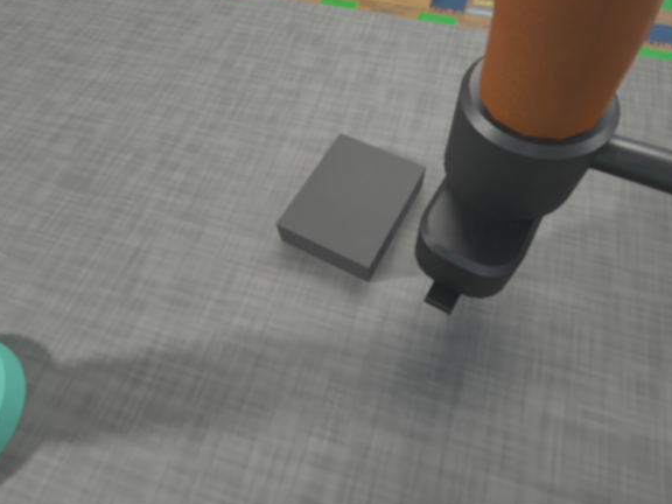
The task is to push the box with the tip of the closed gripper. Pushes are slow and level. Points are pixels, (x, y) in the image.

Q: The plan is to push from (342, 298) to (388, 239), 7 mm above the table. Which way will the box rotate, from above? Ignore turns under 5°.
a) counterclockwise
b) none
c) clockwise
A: a
